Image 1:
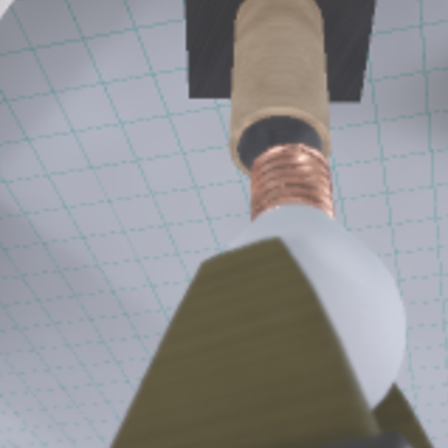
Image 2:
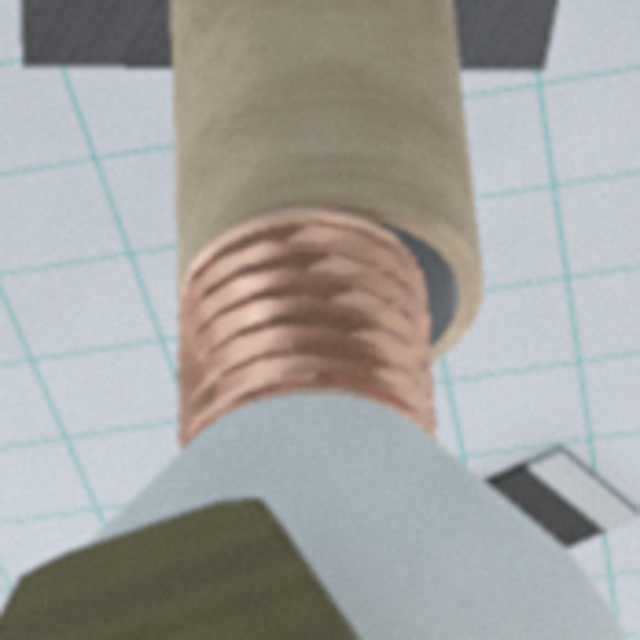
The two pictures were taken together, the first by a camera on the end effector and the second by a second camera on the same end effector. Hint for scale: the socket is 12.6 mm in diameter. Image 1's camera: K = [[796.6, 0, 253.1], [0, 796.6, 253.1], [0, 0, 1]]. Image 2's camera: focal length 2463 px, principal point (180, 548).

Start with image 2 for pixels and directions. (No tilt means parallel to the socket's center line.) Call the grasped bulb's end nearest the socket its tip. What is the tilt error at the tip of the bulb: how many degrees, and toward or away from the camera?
3.7° away from the camera

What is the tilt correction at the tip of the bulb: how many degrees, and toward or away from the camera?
3.7° toward the camera

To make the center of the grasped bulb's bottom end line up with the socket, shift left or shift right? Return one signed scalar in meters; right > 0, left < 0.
0.0014

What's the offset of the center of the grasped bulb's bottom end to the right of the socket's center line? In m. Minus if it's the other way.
-0.0014

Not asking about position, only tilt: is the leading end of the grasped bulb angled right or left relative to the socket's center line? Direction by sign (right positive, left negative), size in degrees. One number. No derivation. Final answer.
0.6

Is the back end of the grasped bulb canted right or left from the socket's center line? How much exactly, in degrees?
left, 0.6°

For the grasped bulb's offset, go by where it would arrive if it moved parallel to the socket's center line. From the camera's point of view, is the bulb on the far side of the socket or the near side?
The near side

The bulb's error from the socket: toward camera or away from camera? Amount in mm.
Toward camera, 2.9 mm.
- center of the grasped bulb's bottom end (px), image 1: (290, 170)
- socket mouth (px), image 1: (280, 149)
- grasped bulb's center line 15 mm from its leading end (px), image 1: (293, 250)
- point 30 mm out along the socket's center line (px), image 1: (281, 312)
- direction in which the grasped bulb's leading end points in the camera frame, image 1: [0.00, -0.79, 0.62]
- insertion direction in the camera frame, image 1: [0.02, -0.75, 0.66]
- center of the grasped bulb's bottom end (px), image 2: (301, 290)
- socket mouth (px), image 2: (330, 304)
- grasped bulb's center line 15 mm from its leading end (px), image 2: (311, 535)
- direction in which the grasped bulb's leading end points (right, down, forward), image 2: [0.00, -0.79, 0.62]
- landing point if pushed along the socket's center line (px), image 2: (299, 267)
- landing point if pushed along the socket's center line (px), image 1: (290, 163)
